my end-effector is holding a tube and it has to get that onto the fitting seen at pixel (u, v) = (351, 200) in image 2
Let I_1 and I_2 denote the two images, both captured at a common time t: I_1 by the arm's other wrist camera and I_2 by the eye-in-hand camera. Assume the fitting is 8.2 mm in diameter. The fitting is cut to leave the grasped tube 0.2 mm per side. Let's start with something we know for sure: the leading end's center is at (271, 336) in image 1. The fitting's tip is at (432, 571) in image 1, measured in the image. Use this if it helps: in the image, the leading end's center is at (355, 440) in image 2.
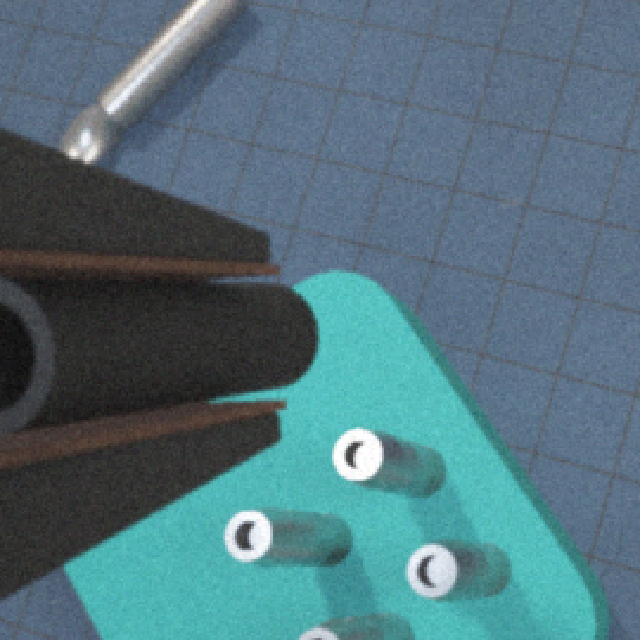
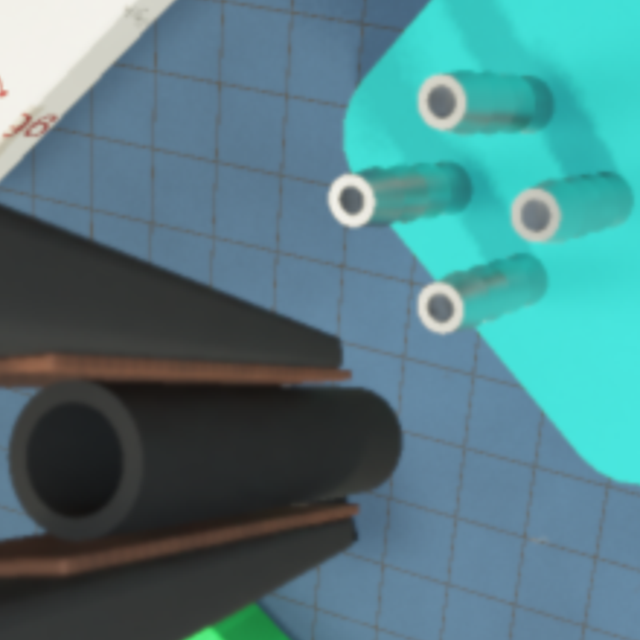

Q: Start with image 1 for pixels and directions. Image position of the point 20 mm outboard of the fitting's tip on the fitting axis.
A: (380, 572)
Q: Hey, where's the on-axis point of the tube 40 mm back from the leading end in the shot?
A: (17, 354)
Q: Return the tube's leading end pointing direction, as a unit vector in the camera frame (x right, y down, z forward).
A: [0.27, -0.03, 0.96]
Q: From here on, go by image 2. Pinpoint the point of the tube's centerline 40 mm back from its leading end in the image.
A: (104, 458)
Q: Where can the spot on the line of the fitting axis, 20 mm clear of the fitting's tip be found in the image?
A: (260, 212)
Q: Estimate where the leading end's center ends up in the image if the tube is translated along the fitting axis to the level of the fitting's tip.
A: (458, 388)
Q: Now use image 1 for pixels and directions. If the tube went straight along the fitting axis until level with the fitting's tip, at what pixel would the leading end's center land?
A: (354, 374)
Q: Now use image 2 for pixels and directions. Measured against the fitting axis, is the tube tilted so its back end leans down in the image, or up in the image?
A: Up
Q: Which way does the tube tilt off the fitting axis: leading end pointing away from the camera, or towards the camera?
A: Away
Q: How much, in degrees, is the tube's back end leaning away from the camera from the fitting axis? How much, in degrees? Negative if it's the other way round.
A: -6.6
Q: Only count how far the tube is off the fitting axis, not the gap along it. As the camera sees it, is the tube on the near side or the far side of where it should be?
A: the near side
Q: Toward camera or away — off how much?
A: 6.5 mm toward the camera.
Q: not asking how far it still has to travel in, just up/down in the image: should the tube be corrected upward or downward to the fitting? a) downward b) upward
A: b
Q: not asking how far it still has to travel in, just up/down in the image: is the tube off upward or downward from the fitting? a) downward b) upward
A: a
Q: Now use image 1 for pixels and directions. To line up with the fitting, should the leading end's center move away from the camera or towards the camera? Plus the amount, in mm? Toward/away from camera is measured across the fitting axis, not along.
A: Towards, 17.1 mm
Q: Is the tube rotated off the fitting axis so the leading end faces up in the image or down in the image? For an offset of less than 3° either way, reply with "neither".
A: Up
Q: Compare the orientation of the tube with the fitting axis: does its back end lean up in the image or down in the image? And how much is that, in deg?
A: Down, 13.6°
